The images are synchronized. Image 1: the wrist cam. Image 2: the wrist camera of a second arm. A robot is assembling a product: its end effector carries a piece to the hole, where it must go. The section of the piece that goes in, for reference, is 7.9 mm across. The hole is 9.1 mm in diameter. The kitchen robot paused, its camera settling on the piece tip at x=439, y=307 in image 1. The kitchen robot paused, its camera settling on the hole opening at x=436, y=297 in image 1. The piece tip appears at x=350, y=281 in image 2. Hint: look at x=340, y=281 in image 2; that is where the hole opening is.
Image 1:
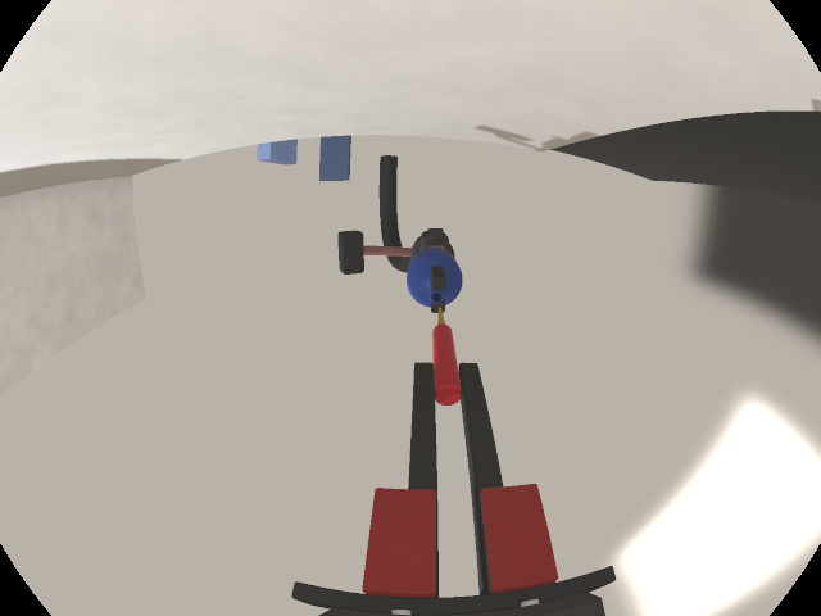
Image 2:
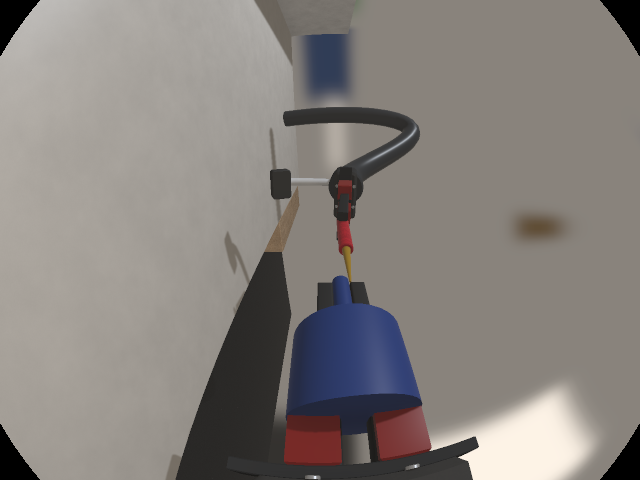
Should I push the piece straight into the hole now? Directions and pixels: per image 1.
No. Shift the piece 1.5 mm left and 8.2 mm towards the camera. Then slide it straight in.
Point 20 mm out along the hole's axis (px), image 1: x=437, y=305
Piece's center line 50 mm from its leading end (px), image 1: x=442, y=334
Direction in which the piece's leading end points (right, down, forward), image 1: [0.06, -0.37, 0.93]
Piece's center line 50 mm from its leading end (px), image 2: x=345, y=248
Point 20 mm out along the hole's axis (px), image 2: x=338, y=266
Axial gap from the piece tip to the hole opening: 3.6 mm
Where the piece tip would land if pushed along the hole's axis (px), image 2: x=350, y=284
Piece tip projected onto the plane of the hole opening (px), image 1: x=439, y=306

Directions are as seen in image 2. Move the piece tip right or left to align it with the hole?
Left

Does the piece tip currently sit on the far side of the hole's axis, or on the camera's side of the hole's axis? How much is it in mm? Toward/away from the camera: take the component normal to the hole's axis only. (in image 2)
Far side, 4.2 mm

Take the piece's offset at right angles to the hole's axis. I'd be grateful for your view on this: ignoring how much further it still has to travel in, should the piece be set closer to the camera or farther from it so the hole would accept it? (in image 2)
closer
